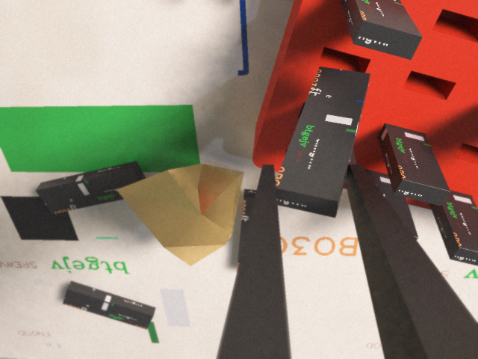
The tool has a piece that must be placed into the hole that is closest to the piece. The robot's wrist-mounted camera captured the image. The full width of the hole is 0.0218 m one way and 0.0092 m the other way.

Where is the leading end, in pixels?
[343, 78]

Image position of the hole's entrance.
[343, 62]

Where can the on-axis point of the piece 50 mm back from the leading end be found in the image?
[318, 159]

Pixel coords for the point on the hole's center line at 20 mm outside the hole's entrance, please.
[348, 82]

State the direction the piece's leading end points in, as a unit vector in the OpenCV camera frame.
[0.32, -0.70, 0.64]

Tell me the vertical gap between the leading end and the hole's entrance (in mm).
16 mm

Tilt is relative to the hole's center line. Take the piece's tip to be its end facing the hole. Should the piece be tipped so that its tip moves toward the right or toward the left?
Its tip should move toward the left.

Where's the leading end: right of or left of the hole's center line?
left

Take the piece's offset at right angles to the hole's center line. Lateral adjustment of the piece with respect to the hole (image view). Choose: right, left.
Right

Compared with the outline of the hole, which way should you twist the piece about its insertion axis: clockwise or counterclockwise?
Twist it clockwise.

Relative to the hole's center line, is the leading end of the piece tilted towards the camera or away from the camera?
towards

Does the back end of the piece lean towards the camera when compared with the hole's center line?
no
